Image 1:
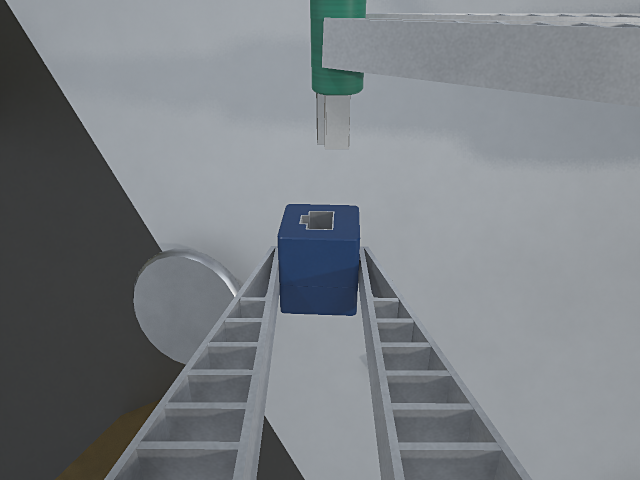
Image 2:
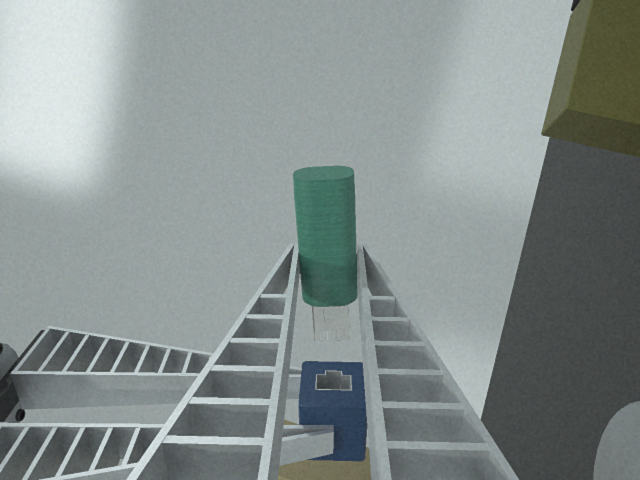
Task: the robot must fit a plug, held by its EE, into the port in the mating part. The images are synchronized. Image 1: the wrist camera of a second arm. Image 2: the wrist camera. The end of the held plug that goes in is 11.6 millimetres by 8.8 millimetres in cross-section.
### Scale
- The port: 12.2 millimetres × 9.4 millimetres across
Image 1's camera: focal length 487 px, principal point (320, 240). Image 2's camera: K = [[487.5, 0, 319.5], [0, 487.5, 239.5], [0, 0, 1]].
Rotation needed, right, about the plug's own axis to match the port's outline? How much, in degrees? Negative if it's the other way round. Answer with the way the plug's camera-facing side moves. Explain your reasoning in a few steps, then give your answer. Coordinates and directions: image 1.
Across its tip, its midline runs from (321, 142) to (353, 142)
Matched to the port, that would run from (321, 142) to (353, 142)
So it's rolled about 0°
So: 0

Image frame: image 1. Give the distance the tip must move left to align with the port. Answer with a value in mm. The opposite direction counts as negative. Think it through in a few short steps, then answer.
Tip at (337, 142), port at (320, 220)
Gap along the axis ≈ 24.5 mm
Pushed straight in, it lands at (335, 222)
Its miss has a component of 15.2 px right
Scale that way ≈ 3.32 px/mm
Offset = 15.2 / 3.32 = 4.6 mm
So: 4.6

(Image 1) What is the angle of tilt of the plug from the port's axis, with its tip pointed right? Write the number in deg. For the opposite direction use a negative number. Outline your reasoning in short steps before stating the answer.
Tip at (337, 142)
30 mm back along its center line: (338, 24)
If it were straight, that would be at (339, 24)
The difference has a component of 1.8 px left
At about 4.06 px/mm, that's 1.8 / 4.06 = 0.4 mm
Its tail end leans asin(0.4 / 30) = 1° that way, so its tip points right
So: 1

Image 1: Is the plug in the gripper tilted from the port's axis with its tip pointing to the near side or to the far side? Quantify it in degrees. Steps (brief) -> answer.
If it were straight, the plug would be seen about 73° from end-on
It's seen about 70° from end-on
Its tail end leans 73 - 70 = 3° to the near side, so its tip points to the far side
So: Far side, 3°

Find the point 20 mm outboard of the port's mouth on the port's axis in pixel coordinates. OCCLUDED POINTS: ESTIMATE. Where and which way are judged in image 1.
(320, 156)

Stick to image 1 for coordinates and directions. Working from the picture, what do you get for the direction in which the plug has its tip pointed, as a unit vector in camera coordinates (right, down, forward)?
[0.01, 0.85, 0.52]

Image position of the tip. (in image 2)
(332, 334)

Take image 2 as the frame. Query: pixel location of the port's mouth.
(333, 382)

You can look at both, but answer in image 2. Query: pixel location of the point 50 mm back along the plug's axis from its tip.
(324, 192)

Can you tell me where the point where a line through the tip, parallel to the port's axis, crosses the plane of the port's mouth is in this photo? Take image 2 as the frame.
(330, 391)
